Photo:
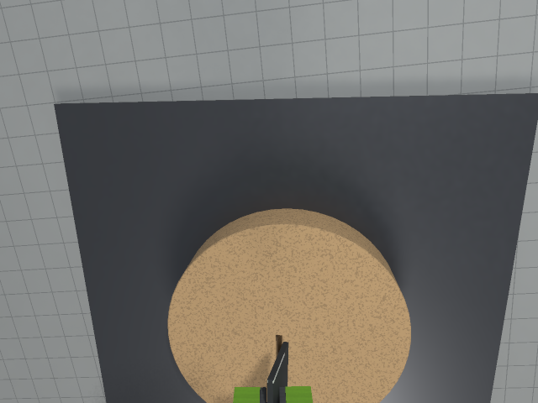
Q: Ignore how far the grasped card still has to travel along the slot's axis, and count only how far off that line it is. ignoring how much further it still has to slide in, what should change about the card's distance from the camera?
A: make it farther
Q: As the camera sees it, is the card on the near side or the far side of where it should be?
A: the near side
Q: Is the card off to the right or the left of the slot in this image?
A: The right
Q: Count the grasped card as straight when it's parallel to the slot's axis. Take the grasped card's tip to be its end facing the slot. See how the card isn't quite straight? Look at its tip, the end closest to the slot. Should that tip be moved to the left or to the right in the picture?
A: Left
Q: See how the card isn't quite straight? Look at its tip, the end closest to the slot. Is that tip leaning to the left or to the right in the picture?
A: Right
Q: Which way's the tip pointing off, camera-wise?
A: Away from the camera.
